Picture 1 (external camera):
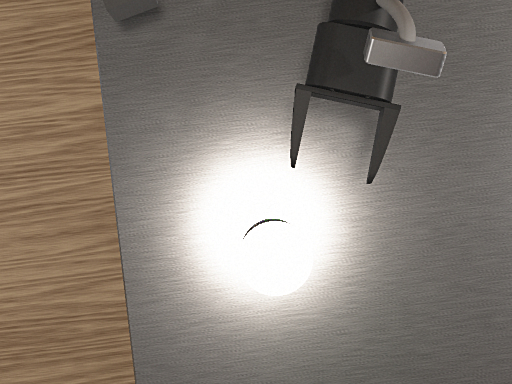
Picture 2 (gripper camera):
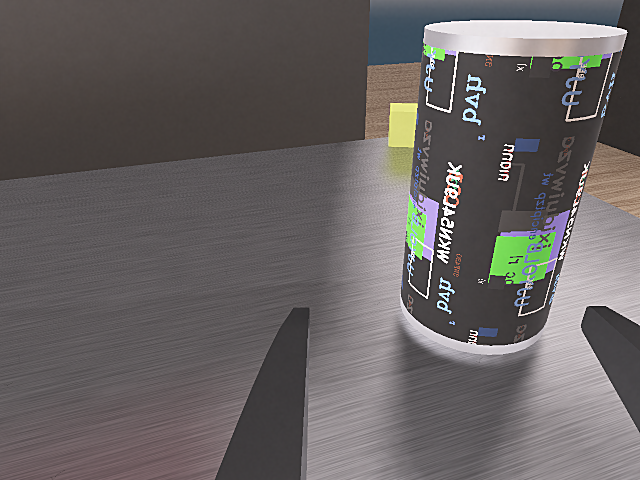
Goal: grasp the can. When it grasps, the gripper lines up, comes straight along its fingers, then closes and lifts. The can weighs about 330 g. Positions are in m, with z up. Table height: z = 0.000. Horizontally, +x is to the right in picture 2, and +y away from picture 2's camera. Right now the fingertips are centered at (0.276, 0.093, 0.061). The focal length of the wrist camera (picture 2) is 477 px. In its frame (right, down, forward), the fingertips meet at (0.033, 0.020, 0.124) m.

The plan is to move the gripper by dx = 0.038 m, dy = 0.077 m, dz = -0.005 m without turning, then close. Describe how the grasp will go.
It's held firmly, and lifts cleanly.
